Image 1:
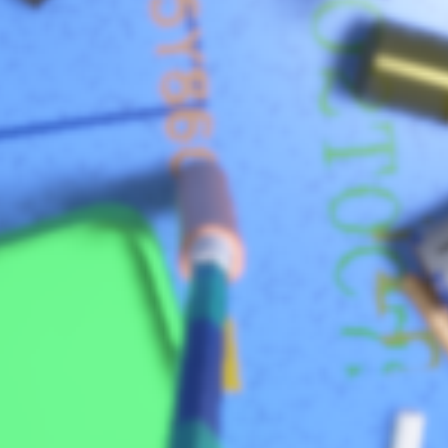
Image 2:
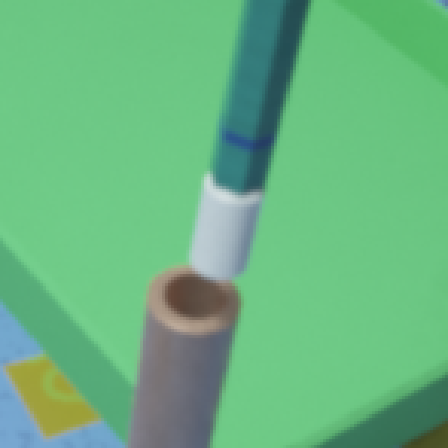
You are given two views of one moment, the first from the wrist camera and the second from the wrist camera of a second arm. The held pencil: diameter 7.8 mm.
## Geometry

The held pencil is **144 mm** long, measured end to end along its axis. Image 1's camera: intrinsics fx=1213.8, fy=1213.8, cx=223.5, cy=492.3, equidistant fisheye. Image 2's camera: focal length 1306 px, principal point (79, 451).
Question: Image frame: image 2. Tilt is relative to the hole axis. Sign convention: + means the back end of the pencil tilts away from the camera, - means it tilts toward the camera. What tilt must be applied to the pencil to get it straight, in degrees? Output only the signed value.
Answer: -4

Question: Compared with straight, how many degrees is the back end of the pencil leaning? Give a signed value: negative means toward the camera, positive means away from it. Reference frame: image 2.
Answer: +4°

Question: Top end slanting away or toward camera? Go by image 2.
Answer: away

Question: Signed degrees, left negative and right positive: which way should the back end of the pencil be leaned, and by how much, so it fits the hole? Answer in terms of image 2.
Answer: -2°

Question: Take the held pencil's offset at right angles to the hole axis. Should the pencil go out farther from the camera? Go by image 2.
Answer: Yes

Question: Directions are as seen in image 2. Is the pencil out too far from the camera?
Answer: No

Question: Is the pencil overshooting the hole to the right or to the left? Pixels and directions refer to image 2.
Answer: right

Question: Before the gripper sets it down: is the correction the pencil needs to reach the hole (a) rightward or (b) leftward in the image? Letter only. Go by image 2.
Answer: b
